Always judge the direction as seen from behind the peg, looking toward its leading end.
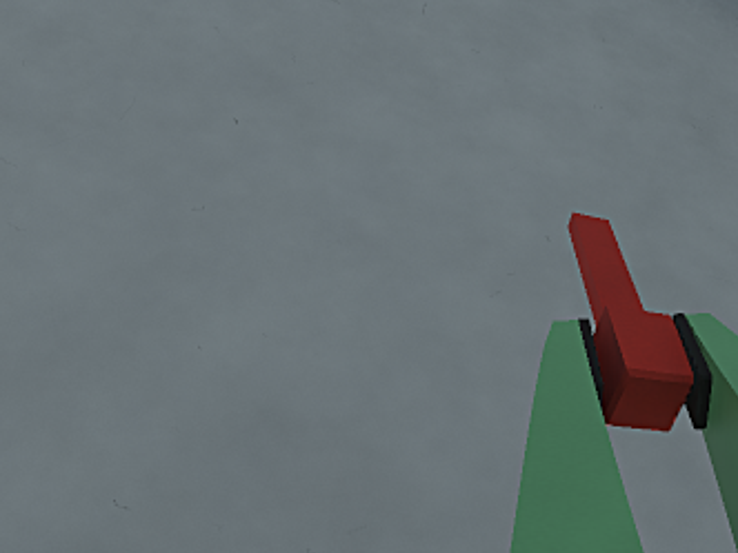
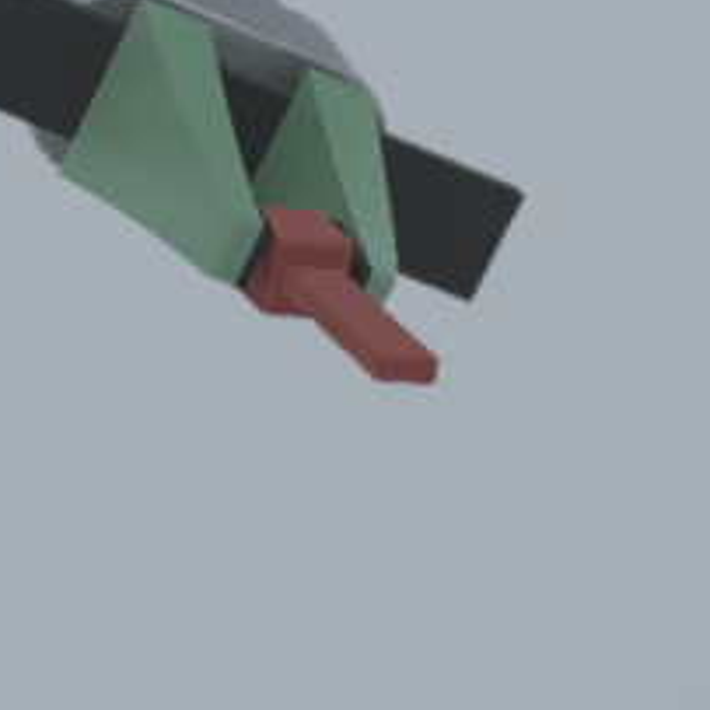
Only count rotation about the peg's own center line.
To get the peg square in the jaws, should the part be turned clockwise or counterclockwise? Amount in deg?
counterclockwise, 17°

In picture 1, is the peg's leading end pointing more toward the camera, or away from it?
away

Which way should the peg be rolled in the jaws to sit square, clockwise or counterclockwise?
counterclockwise
